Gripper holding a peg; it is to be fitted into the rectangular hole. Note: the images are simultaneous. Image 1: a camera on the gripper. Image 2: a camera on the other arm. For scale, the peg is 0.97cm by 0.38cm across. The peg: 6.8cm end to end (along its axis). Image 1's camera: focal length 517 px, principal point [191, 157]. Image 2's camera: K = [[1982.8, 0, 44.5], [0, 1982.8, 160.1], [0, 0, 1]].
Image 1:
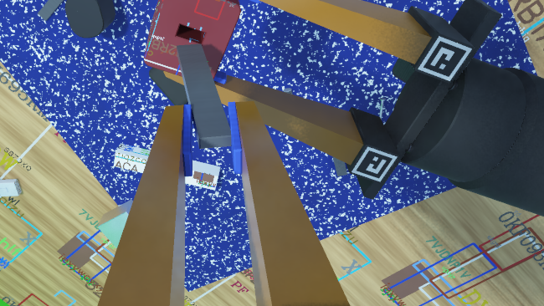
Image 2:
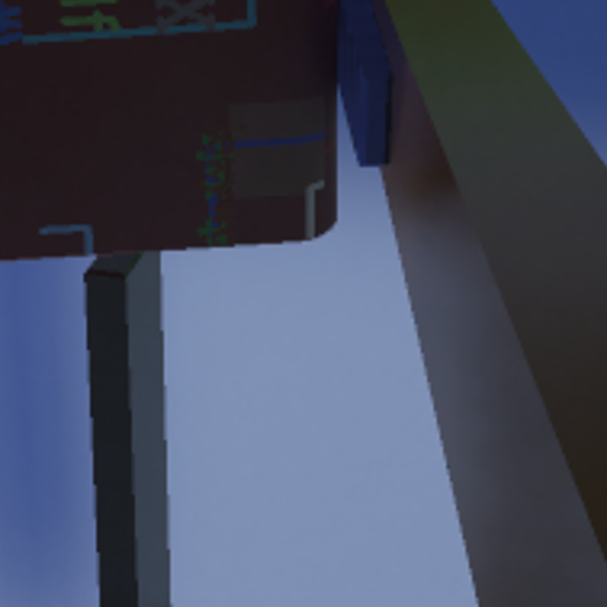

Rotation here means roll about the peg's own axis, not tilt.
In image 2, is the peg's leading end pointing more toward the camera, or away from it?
toward
